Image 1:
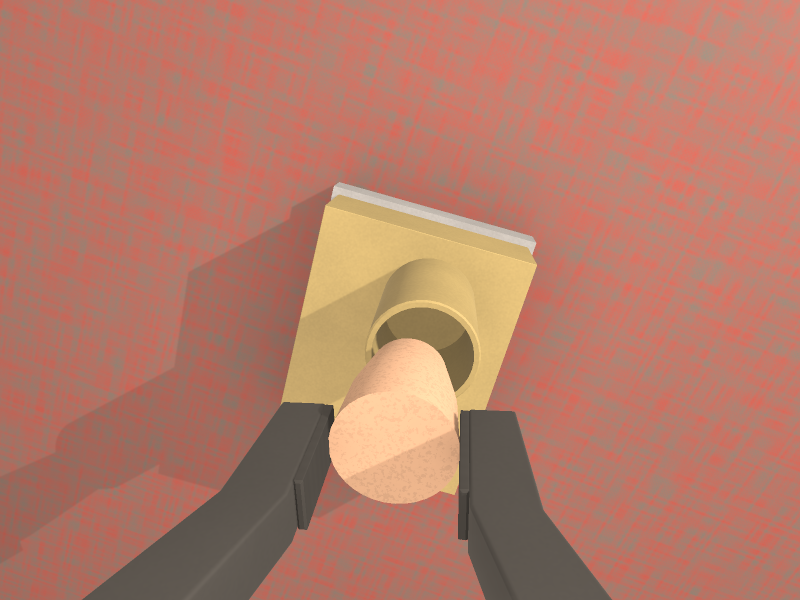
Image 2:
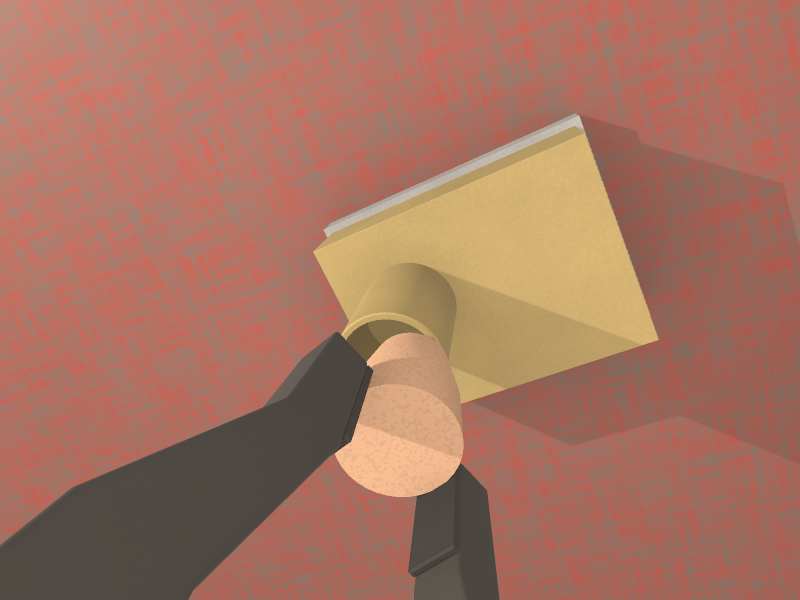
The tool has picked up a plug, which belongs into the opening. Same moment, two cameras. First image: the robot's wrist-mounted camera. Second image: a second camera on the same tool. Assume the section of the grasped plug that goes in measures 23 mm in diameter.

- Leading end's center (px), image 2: (411, 367)
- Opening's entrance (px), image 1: (422, 355)
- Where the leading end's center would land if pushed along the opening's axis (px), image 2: (411, 366)

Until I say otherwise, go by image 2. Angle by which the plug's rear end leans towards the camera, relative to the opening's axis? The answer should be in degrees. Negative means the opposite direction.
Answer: 1
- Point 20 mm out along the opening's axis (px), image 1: (417, 397)

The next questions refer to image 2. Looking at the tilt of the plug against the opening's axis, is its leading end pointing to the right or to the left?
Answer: Left
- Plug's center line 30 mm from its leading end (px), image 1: (393, 449)
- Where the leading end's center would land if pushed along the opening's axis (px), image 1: (408, 371)
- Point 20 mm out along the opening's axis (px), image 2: (372, 411)

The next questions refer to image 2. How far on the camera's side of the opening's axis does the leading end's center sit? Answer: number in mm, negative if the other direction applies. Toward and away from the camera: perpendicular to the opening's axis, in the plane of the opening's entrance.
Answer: 2

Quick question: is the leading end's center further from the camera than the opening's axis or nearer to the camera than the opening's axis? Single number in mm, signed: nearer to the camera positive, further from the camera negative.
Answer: 2
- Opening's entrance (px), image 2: (389, 365)

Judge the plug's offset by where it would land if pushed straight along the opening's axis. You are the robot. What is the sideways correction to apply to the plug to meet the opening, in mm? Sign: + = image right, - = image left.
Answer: -5 mm
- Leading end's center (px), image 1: (408, 373)
